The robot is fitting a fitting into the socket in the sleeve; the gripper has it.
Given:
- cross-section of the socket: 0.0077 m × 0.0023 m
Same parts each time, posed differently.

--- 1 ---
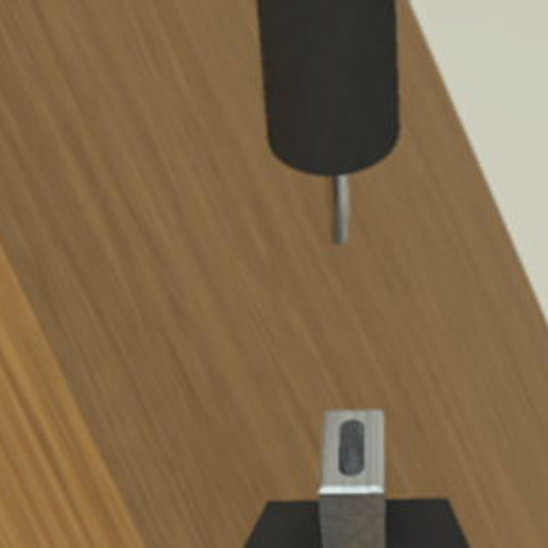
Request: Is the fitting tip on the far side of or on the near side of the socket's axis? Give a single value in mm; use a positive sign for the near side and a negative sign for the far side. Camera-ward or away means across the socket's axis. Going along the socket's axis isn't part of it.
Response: 0.0
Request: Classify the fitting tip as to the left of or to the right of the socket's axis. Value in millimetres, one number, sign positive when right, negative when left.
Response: 0.0
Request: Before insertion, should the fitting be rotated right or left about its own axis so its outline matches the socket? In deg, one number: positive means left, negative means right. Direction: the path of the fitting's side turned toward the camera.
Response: 0
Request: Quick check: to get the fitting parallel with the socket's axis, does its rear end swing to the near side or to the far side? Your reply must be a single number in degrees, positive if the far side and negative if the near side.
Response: 0
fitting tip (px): [338, 222]
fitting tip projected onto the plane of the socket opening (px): [351, 447]

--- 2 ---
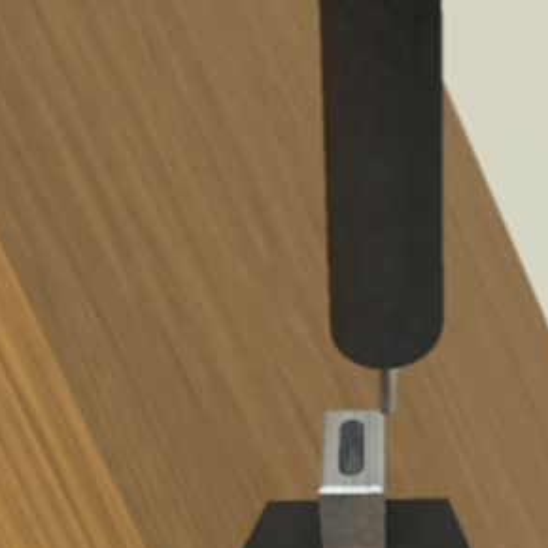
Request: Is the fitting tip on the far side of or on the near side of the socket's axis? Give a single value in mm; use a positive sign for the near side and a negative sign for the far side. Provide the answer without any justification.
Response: +0.5
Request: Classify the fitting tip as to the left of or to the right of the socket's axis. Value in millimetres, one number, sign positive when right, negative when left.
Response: +3.3
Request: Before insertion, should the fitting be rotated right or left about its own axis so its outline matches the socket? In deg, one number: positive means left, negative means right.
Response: -3
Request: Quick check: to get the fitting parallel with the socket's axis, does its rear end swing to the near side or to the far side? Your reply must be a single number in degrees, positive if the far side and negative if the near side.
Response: -2
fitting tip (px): [387, 391]
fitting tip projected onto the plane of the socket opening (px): [389, 449]

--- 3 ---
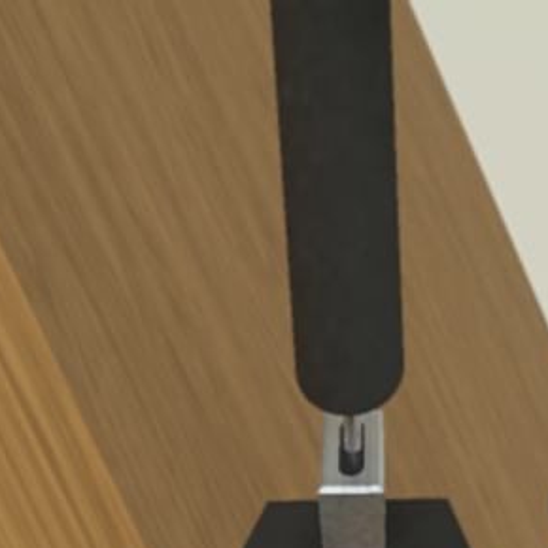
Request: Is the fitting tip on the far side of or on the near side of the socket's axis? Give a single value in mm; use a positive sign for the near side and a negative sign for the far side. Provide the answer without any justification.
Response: -0.1
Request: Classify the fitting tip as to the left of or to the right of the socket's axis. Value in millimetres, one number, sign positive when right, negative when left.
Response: +0.2
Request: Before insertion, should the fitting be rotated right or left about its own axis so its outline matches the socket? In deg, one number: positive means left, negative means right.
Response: 0
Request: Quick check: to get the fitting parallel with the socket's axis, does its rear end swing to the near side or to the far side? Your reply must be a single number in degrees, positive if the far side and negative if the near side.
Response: 0
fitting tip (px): [353, 428]
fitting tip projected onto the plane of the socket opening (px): [354, 446]

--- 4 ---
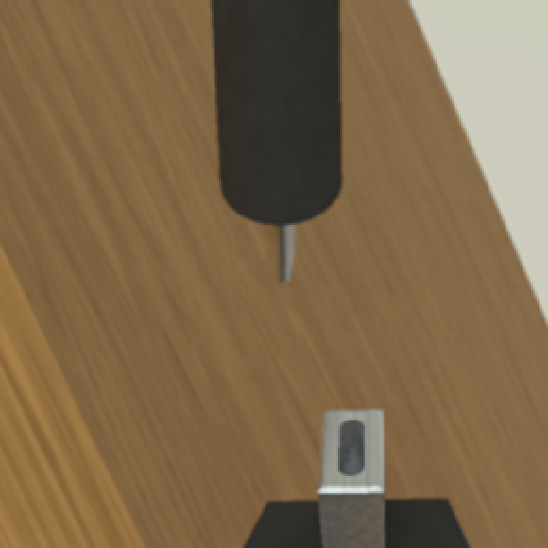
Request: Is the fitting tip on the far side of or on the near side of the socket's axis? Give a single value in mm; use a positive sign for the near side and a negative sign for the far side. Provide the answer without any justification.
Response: -4.1
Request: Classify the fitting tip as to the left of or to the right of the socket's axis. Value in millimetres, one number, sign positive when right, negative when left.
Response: -4.4
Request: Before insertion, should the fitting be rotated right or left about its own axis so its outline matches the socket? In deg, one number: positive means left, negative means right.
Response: 0
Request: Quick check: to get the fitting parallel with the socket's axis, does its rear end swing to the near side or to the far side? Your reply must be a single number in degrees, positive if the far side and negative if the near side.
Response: +1
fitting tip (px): [284, 260]
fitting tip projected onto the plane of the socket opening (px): [301, 421]

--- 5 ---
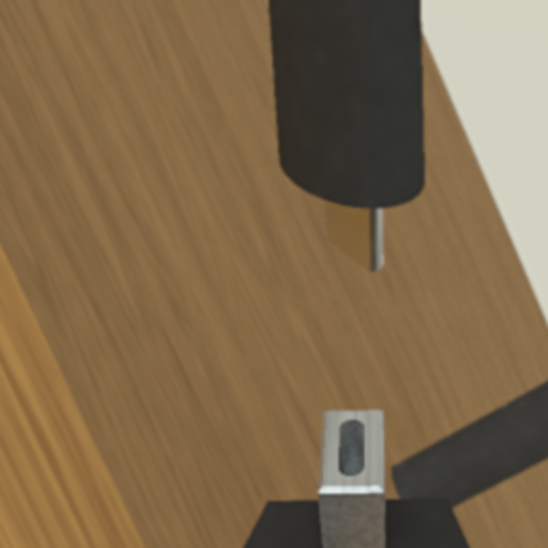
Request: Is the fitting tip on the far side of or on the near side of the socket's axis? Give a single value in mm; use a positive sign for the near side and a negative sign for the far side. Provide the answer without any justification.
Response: -1.5
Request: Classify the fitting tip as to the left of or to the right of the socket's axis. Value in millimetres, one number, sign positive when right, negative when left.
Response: +1.0
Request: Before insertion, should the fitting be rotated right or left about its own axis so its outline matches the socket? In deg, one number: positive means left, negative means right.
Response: +35
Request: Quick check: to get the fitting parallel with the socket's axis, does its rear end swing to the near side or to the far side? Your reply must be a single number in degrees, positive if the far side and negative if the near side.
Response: 0
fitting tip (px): [354, 252]
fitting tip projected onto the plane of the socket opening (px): [362, 435]

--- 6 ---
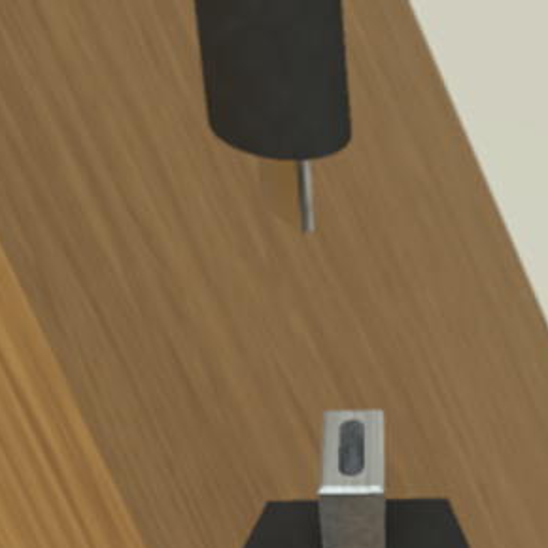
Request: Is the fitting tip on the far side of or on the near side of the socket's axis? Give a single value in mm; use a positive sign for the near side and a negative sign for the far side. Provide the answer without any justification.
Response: -2.8
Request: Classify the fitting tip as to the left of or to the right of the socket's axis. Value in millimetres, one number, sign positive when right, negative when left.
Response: -3.8
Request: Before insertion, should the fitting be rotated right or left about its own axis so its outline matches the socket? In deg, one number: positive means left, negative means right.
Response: +33
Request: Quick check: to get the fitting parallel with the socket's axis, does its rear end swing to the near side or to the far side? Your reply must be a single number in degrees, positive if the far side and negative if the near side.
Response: -2
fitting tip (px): [287, 215]
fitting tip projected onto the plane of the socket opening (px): [308, 429]

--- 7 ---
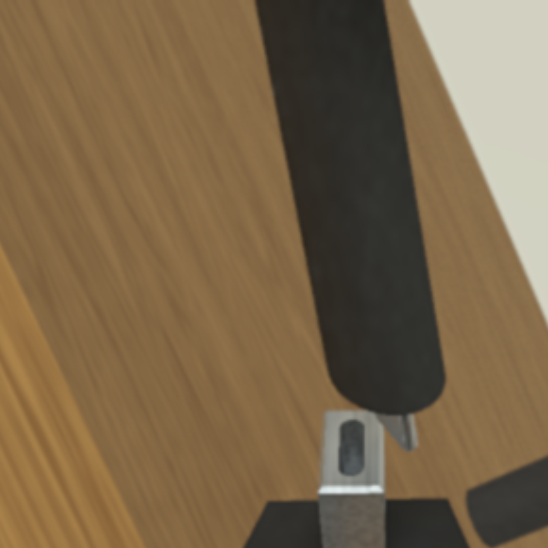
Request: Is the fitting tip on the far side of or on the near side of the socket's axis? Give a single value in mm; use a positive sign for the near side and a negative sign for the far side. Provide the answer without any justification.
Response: -0.2
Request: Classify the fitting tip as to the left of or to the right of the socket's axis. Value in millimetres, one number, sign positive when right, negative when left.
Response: +4.0
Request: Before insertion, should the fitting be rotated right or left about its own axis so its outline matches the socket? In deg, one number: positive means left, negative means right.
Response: +27
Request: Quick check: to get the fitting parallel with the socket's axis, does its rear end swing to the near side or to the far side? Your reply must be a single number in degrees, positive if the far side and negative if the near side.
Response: 0
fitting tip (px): [396, 430]
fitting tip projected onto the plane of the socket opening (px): [396, 444]

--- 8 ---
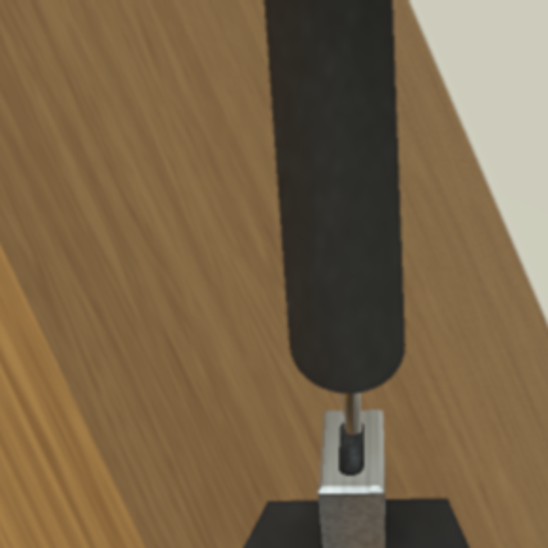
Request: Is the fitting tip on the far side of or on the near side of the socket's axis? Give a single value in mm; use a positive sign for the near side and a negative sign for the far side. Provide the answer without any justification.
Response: +2.6
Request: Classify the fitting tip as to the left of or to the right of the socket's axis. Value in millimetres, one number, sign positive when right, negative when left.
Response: +0.1
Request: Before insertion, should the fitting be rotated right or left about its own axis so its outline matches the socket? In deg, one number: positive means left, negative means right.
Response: +6
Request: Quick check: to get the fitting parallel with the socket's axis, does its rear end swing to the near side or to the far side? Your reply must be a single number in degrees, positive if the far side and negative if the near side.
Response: 0
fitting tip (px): [350, 409]
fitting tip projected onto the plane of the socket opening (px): [354, 466]
